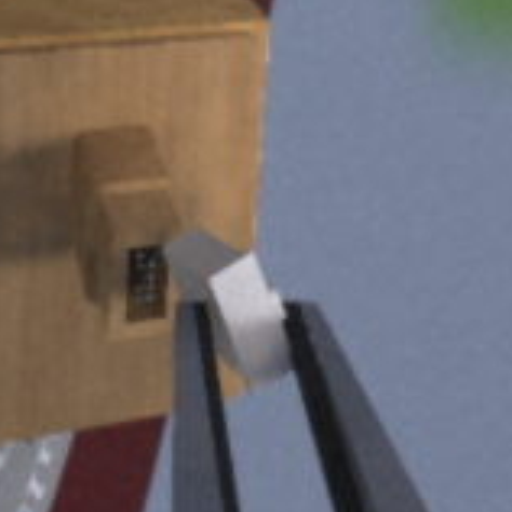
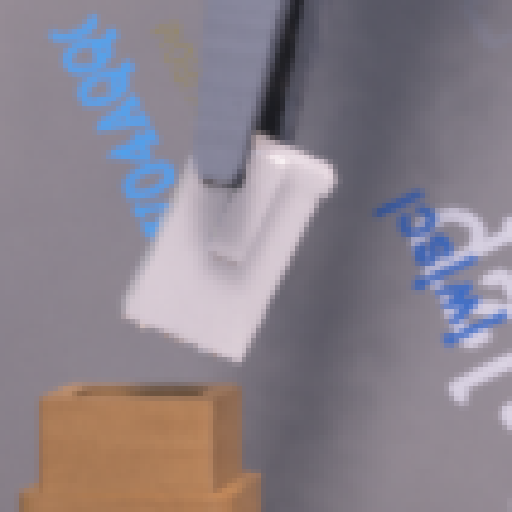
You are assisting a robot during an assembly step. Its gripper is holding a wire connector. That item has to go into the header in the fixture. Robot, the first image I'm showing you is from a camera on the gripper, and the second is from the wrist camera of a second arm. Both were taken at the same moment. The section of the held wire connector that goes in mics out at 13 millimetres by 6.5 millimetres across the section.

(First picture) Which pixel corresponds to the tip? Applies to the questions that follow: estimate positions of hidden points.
(194, 278)

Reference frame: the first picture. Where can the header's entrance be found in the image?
(147, 283)

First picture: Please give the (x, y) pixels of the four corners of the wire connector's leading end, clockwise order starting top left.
(160, 246), (195, 225), (228, 310), (193, 333)

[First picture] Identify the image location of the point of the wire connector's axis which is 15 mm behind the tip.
(231, 306)

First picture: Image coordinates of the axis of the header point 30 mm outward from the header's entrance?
(209, 460)

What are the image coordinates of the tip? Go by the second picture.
(180, 333)

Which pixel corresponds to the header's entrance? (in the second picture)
(141, 392)

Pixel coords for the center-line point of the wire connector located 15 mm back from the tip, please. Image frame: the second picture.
(240, 206)

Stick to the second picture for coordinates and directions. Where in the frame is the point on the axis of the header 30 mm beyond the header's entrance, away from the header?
(138, 112)

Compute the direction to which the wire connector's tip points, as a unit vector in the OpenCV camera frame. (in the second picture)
[-0.44, 0.89, 0.11]

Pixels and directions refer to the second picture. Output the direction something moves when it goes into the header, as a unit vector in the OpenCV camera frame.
[0.00, 1.00, 0.05]

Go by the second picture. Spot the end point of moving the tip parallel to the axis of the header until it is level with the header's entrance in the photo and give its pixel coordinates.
(181, 399)

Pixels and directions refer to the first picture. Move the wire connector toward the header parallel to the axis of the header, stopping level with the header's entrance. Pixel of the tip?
(180, 246)

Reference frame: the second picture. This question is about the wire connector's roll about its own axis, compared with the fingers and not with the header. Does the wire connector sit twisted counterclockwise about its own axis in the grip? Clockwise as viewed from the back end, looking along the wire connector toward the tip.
Yes

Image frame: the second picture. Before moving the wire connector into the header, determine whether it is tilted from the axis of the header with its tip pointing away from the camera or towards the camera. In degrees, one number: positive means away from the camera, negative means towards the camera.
10.2

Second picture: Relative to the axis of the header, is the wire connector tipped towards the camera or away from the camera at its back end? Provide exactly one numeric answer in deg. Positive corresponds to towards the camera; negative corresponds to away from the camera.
10.2

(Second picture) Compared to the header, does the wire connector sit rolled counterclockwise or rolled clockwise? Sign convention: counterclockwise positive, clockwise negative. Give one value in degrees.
18.5

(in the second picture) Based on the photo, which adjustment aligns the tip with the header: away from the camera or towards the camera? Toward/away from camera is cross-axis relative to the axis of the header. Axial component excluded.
Away

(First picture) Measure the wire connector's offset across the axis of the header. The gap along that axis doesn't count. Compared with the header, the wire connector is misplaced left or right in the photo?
Right

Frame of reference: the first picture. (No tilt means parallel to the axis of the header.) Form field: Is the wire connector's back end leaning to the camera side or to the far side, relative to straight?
The back end leans 24.0° to the camera side.
